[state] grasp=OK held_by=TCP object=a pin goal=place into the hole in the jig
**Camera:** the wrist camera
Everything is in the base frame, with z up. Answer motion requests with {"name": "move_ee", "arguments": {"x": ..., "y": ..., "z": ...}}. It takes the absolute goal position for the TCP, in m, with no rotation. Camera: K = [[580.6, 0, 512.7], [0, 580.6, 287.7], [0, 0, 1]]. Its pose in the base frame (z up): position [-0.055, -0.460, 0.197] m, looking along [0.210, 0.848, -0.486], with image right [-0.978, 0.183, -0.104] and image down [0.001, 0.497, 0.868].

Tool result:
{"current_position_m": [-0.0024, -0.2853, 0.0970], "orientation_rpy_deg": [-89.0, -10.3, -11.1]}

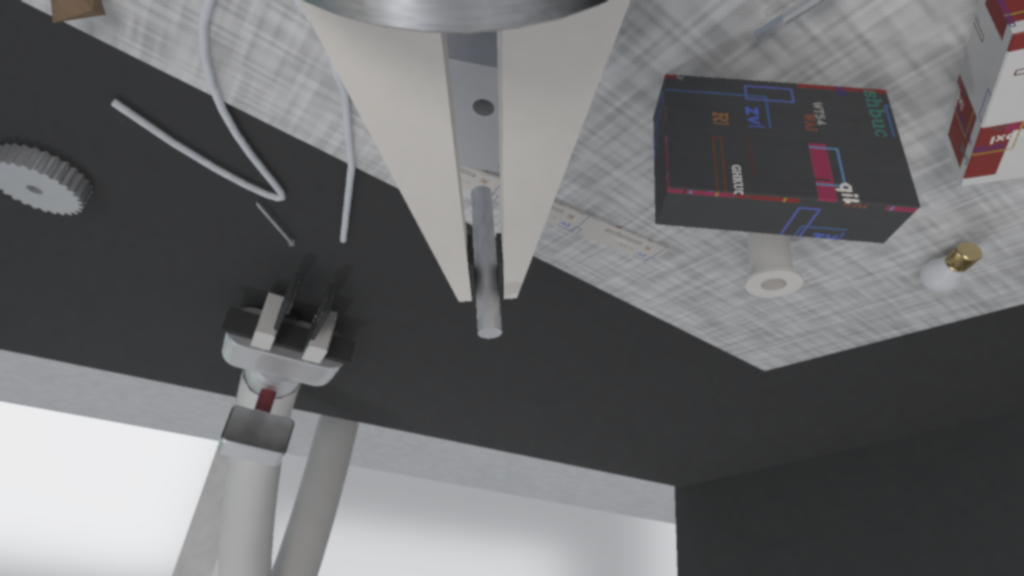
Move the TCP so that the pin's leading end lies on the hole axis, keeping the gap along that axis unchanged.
{"name": "move_ee", "arguments": {"x": 0.0001, "y": -0.2927, "z": 0.0970}}

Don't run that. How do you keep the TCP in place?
{"name": "move_ee", "arguments": {"x": -0.0024, "y": -0.2853, "z": 0.0970}}
